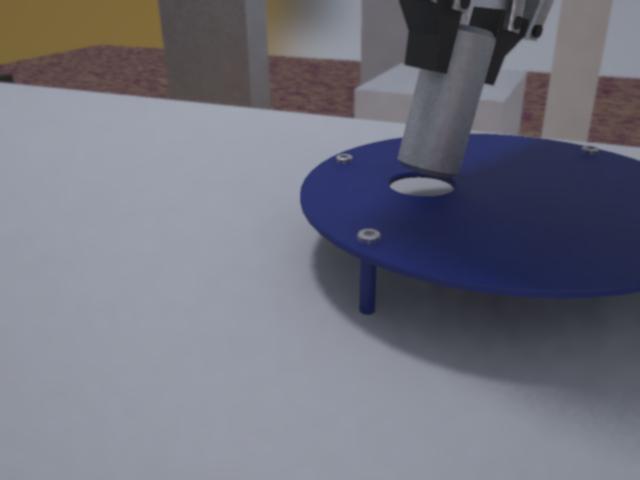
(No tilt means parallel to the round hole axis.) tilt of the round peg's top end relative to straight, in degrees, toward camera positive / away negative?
-12°

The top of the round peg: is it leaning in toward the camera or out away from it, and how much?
Out away from the camera, 12 degrees

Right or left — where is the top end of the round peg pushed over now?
It is pushed over to the right.

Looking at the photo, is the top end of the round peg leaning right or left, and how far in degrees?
Right, 11°

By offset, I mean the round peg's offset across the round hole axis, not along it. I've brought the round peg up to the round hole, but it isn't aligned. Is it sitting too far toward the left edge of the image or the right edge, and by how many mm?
The right edge, 1.4 mm

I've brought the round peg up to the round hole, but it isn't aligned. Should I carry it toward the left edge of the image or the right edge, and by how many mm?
The left edge, 1.4 mm

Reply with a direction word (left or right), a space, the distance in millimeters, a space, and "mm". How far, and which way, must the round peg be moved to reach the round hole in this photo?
left 1.4 mm
